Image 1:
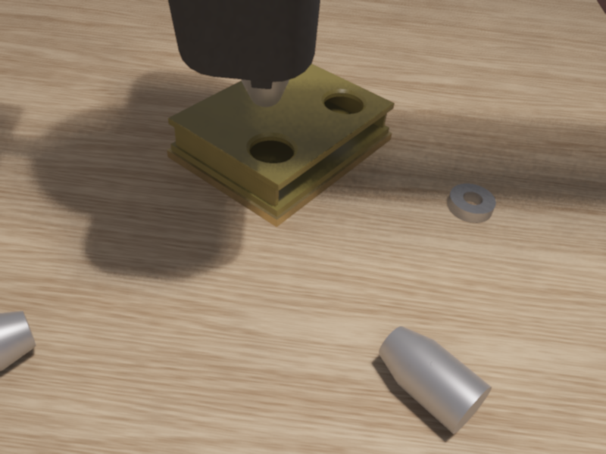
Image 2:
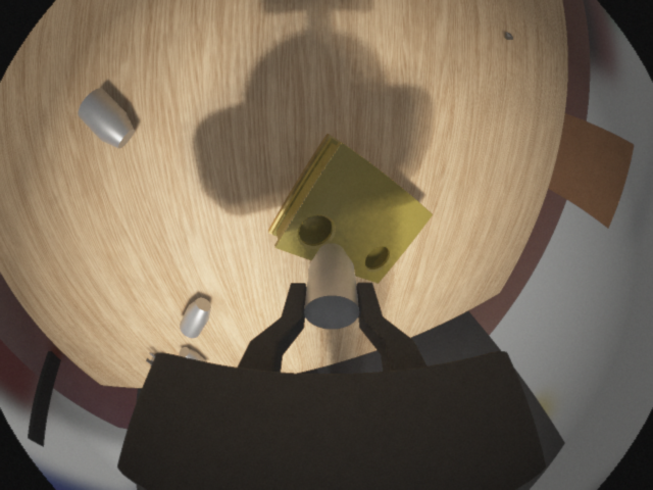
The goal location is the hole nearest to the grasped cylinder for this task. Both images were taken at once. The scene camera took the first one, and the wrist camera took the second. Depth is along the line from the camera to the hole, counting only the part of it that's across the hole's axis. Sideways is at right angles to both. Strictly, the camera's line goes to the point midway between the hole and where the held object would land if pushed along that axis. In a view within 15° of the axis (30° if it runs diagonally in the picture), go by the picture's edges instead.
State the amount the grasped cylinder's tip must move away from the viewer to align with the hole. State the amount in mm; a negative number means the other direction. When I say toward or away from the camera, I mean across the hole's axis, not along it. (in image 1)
-0.3
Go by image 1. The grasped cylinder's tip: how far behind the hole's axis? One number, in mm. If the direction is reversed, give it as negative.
0.3
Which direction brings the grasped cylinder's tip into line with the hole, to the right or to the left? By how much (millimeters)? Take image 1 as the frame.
Right, 5.3 mm
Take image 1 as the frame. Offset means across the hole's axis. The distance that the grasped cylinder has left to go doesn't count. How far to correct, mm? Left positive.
-5.3 mm
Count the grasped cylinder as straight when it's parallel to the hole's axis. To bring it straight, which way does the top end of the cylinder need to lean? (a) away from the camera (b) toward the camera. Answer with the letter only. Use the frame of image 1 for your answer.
a
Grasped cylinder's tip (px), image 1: x=265, y=94
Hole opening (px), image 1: x=272, y=147
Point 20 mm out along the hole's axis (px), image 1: x=273, y=122
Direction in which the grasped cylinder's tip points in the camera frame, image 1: [-0.04, 0.47, 0.88]
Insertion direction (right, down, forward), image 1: [-0.08, 0.72, 0.69]
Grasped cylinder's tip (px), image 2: x=331, y=254
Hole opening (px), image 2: x=316, y=232
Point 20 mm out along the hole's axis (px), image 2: x=323, y=245
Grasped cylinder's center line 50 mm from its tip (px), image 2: x=331, y=310
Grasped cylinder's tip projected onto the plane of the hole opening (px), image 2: x=316, y=227
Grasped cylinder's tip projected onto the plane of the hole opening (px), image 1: x=264, y=146
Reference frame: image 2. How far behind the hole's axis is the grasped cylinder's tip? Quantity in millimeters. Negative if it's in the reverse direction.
-5.0
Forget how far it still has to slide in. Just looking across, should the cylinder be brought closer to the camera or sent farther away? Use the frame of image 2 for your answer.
farther away
